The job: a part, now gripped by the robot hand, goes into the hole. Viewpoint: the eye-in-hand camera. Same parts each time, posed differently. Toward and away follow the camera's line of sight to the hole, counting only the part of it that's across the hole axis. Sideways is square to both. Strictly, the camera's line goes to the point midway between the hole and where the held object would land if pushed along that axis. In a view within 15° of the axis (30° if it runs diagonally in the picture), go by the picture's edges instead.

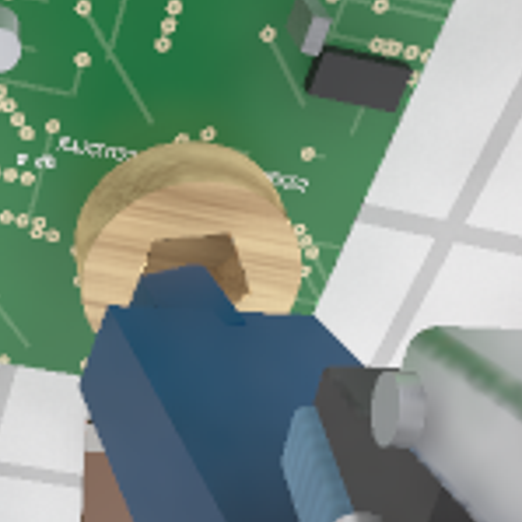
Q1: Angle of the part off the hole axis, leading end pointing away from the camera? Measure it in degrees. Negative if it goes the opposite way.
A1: -8

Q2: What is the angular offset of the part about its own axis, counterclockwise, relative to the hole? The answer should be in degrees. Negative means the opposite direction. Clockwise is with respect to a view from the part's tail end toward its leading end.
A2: -2

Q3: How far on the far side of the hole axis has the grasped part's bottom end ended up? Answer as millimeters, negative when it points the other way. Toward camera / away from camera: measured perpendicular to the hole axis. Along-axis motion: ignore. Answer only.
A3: -2.1

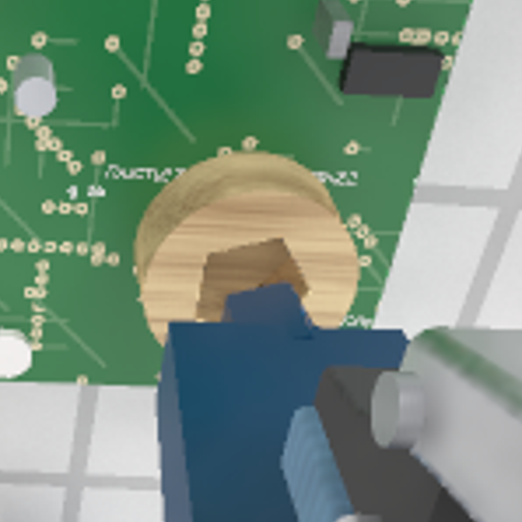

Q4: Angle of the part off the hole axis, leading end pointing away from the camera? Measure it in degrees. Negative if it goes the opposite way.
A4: 0

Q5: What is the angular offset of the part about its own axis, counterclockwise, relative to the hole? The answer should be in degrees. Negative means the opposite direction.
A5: 0

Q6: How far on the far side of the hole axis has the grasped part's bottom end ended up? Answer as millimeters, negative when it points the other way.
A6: 0.0

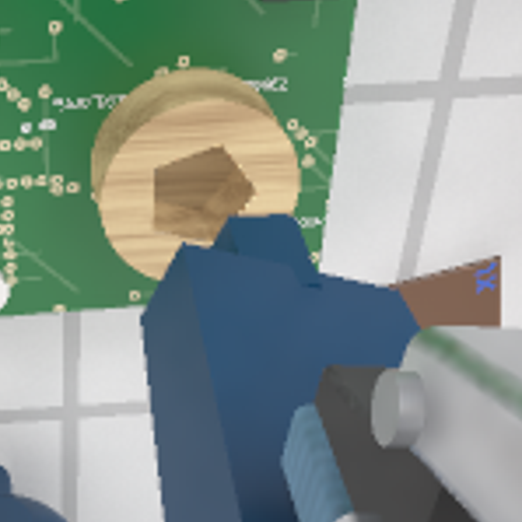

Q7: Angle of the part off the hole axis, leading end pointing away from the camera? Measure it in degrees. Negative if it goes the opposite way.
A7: -9

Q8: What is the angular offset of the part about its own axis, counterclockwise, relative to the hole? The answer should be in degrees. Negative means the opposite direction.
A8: -20

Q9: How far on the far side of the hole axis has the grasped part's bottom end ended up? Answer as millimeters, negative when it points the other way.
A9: -5.4

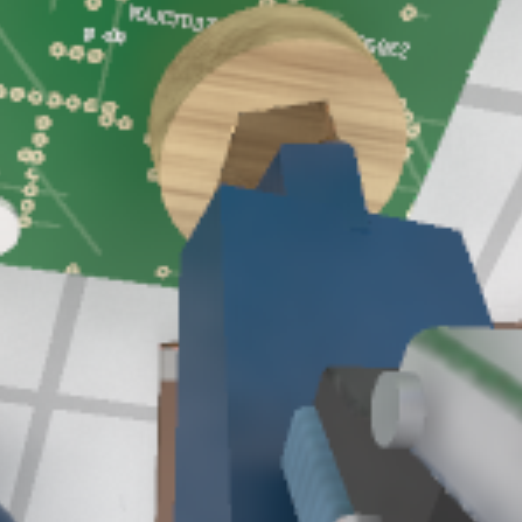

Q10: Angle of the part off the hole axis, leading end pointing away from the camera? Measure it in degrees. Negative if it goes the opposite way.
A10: -16

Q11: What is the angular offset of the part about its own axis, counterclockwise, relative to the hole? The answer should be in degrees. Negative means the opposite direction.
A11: -4

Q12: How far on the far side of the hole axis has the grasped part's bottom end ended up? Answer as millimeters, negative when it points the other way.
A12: 1.6
